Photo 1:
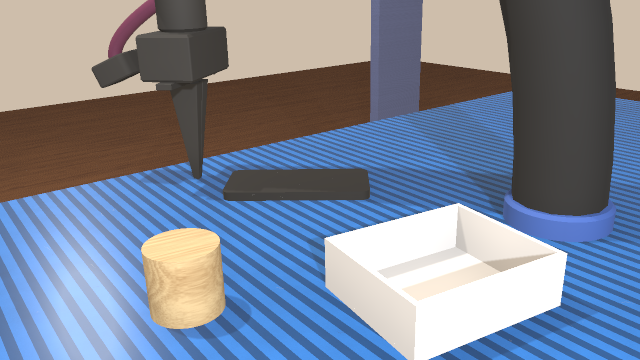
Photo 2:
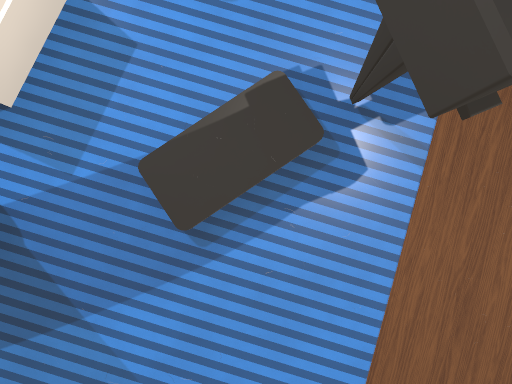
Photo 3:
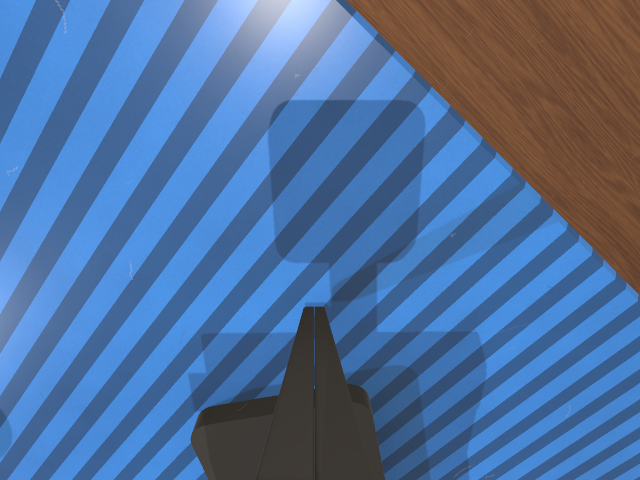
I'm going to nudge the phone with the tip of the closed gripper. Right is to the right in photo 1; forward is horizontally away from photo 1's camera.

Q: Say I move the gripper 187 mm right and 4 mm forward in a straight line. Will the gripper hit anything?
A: Yes.
